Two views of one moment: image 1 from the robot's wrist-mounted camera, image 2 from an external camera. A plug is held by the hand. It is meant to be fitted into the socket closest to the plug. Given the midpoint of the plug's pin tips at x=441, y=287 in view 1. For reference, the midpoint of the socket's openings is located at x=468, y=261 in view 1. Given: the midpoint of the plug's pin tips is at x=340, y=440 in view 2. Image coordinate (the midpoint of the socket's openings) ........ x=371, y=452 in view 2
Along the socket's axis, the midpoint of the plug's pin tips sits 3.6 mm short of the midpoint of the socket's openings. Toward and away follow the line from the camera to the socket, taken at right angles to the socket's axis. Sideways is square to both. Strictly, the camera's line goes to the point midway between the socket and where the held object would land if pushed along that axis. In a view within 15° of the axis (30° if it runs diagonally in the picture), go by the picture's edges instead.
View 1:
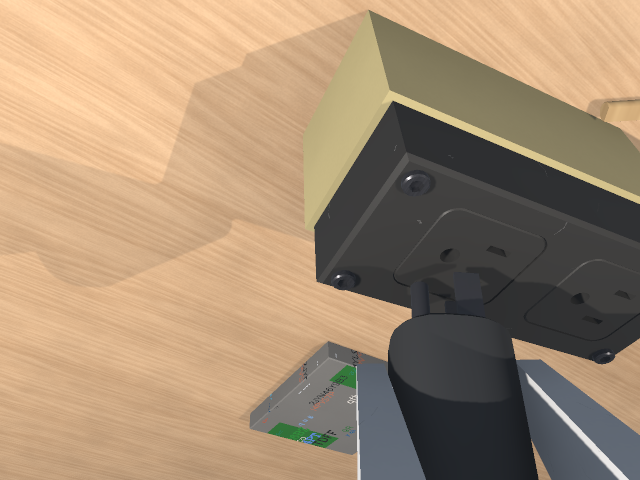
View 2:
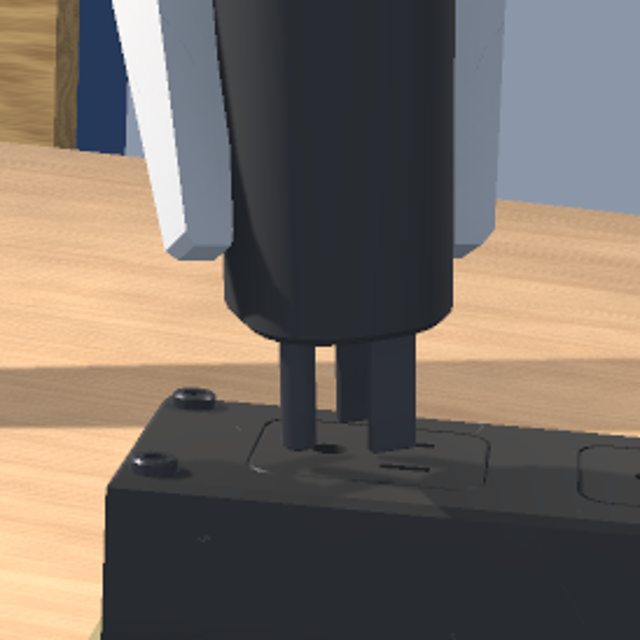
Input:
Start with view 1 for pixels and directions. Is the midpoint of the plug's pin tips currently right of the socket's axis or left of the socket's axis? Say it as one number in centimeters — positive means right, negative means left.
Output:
-0.86

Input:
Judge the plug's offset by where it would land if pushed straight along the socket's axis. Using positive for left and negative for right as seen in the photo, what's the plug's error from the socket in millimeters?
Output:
+8.6 mm

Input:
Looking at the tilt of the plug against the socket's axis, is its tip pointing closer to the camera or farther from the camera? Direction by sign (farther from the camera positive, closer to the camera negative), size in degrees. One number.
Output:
-1

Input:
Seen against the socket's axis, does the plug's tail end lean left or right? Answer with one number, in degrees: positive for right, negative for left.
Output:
-7

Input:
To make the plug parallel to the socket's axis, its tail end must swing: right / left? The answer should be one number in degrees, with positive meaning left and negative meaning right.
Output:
-7

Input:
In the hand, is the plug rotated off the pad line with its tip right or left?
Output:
Right

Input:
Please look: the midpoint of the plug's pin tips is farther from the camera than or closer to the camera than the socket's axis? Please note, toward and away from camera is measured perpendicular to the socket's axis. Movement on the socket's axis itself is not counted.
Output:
Farther

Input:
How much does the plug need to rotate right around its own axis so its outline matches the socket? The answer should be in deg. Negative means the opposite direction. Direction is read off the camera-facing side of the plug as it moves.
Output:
25

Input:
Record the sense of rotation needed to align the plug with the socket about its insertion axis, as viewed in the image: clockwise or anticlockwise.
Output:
clockwise
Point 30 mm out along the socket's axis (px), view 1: x=500, y=358
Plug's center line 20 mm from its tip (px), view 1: x=447, y=352
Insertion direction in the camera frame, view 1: [-0.02, -0.69, 0.73]
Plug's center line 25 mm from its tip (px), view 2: x=337, y=259
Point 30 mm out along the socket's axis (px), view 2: x=388, y=236
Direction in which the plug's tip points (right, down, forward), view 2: [0.04, 0.87, 0.50]
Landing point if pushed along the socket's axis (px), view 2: x=338, y=465
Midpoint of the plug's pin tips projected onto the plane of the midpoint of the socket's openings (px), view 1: x=438, y=276

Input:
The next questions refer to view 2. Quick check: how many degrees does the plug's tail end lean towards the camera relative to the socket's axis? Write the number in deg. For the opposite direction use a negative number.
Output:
6

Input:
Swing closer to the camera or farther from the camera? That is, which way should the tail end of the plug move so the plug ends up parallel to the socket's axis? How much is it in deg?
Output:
6 degrees farther
